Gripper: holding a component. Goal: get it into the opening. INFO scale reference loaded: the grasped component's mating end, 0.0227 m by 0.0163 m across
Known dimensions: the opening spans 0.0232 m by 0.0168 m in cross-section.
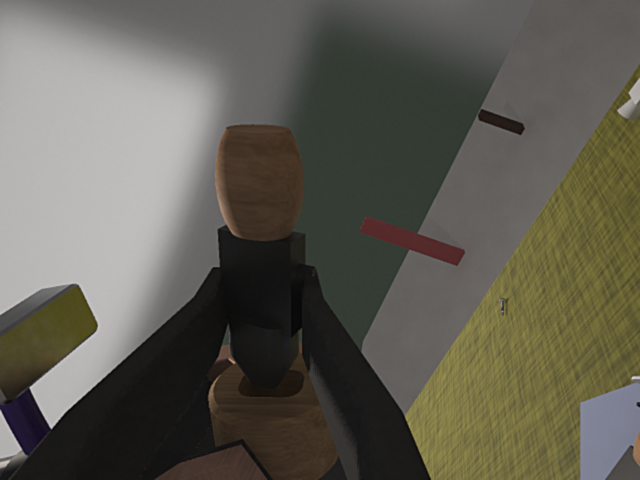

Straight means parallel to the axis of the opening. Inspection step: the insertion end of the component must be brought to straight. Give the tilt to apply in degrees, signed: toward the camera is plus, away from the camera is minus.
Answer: 3°

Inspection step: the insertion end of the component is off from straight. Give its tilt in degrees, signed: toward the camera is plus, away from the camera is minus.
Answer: -3°

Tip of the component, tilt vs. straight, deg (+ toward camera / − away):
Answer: -3°

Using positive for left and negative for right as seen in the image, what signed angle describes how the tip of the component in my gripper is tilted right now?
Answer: 4°

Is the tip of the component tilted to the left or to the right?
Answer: The tip is tilted to the left.

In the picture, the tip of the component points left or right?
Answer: left

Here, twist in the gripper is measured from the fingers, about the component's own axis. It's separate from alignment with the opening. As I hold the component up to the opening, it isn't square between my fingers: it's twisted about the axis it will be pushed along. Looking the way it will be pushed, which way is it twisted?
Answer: Clockwise

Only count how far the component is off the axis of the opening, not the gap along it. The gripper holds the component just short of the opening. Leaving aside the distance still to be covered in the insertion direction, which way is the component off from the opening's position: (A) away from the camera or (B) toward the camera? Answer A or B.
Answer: B

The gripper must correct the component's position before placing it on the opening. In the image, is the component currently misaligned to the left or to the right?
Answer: To the left

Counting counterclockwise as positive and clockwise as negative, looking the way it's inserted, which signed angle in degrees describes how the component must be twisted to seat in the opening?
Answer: 21°
